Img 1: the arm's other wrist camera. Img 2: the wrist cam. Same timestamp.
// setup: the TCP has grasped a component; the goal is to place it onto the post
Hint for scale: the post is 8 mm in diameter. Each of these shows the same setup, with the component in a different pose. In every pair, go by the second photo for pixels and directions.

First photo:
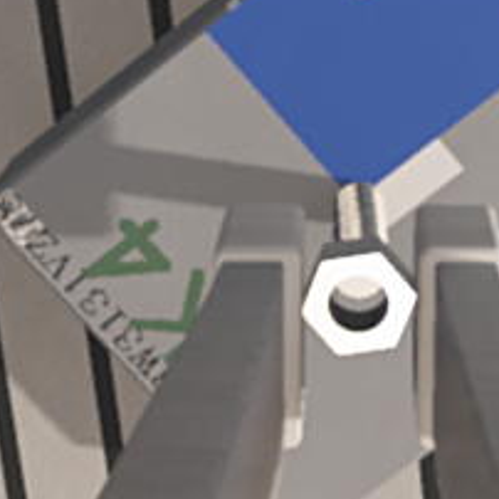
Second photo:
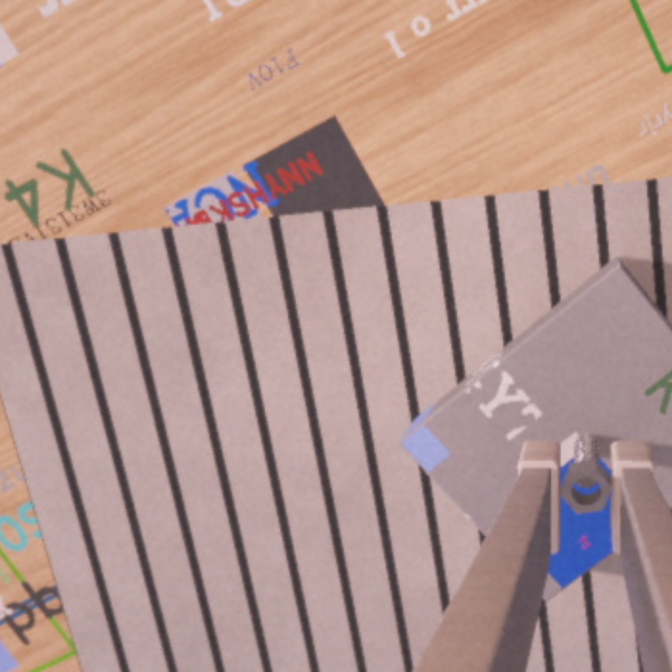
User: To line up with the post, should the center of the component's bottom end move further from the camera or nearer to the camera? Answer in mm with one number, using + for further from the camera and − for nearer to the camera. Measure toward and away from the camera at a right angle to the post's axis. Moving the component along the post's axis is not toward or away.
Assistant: 0

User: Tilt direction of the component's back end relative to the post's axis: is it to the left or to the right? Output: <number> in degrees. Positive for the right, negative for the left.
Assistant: 0

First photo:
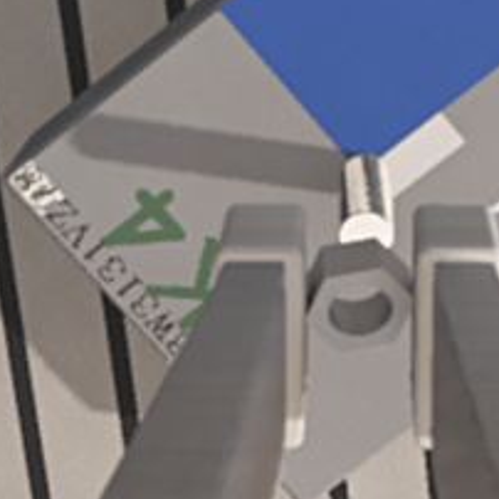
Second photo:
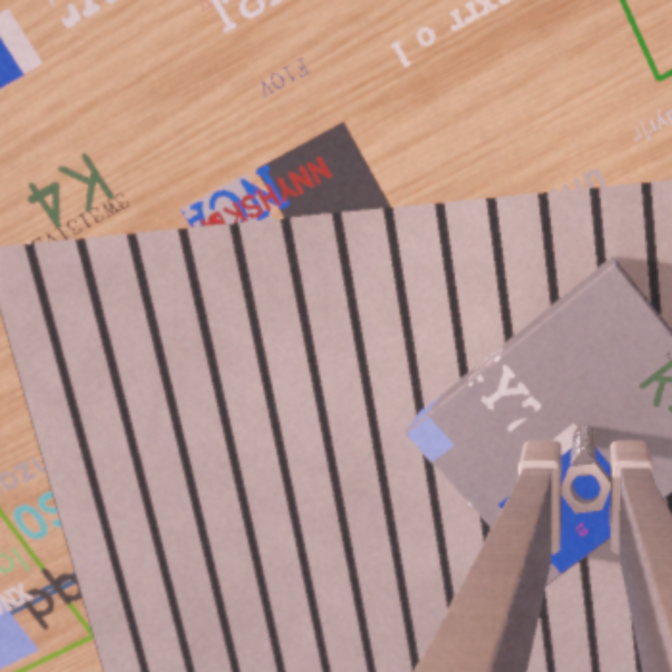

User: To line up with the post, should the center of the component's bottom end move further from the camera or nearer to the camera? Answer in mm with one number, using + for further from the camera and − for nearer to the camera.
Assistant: 0

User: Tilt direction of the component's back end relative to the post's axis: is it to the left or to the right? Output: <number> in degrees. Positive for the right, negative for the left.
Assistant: -6

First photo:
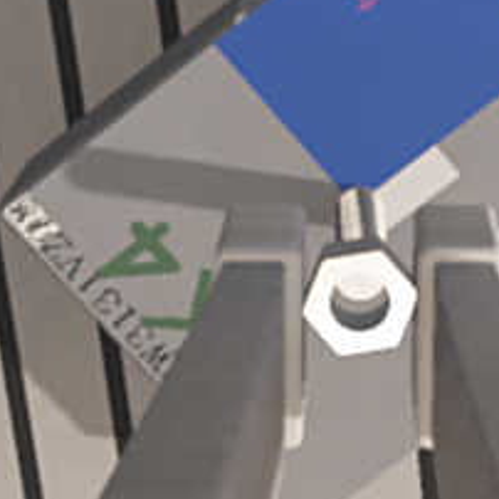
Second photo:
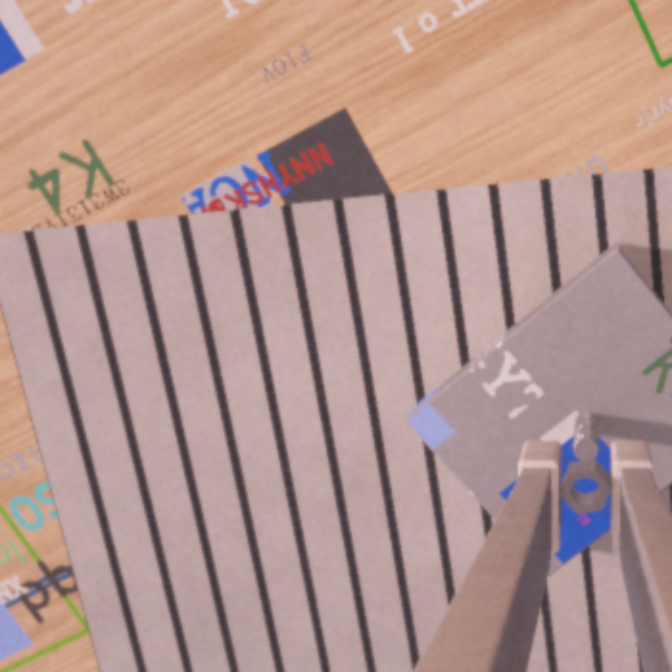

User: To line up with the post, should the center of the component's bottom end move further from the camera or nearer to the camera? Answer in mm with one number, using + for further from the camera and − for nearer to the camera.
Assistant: -5

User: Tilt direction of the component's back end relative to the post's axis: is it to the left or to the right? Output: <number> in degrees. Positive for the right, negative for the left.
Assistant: -1

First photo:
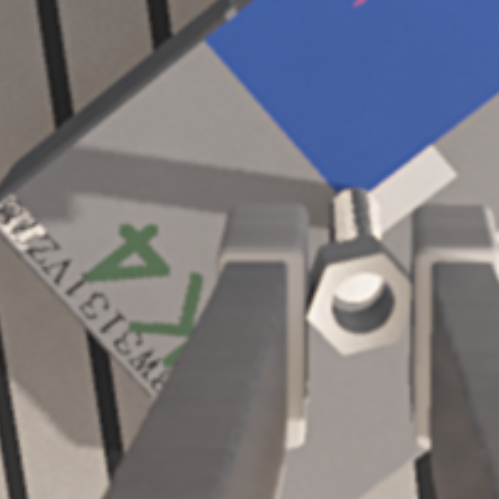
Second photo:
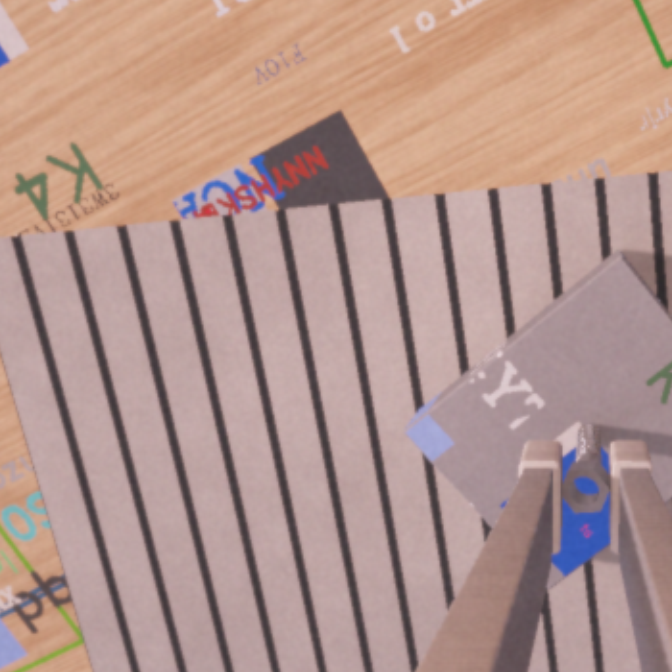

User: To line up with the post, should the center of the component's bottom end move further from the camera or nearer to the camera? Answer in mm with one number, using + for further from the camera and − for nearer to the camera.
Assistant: -2

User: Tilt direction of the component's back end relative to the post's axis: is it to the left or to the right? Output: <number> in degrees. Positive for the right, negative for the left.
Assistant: -11

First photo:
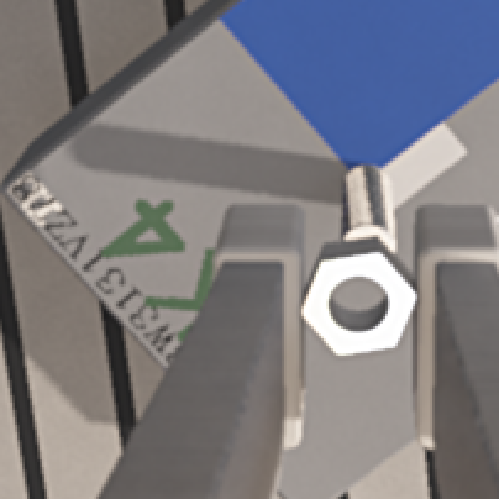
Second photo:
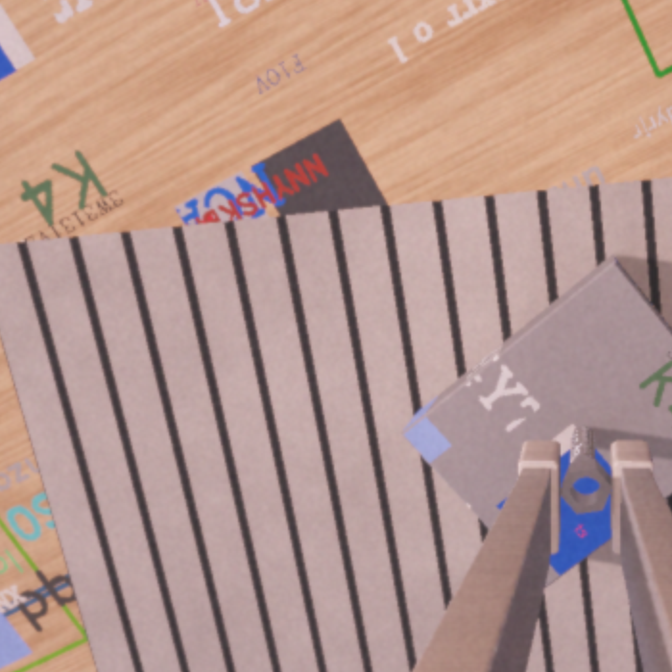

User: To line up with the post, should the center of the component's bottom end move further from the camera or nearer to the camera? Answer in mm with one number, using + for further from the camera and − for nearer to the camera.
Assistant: 0

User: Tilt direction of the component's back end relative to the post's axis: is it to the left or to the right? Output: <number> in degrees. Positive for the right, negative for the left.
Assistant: -1

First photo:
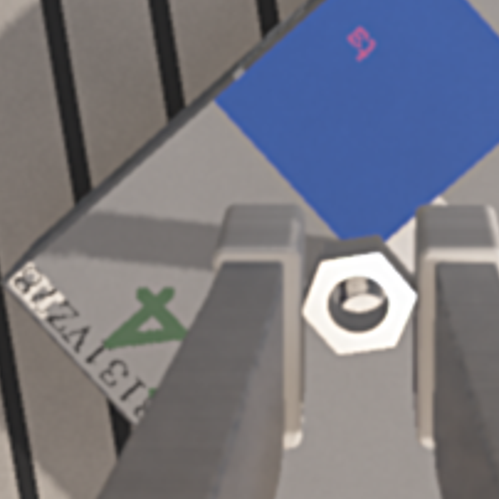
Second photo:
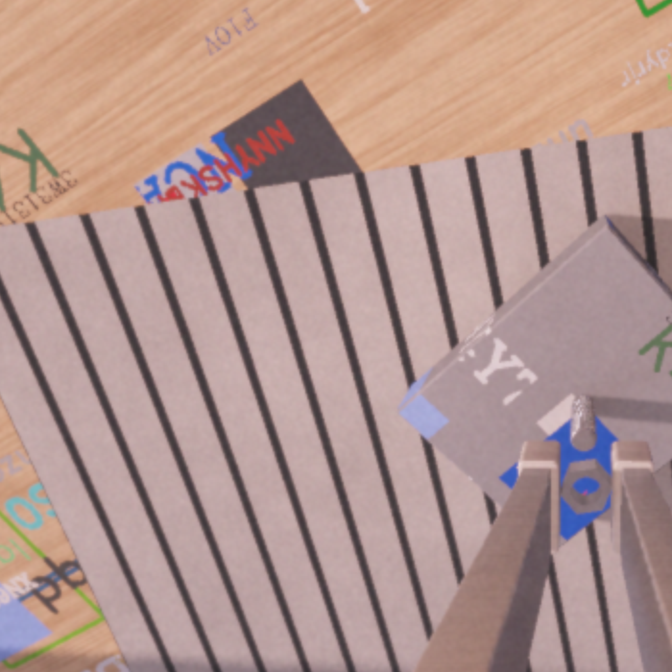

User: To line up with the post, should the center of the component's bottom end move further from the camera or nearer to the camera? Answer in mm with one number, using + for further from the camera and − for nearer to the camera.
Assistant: -9

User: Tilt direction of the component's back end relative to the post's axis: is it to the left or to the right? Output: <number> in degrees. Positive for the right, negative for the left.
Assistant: -1
